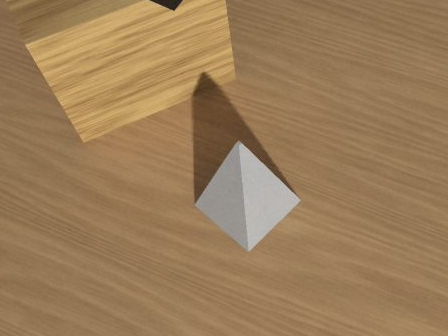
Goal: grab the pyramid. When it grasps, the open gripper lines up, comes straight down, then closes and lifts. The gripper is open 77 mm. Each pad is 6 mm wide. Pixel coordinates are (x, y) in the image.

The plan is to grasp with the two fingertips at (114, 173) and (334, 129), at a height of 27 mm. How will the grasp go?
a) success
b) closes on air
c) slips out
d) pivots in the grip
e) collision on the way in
c
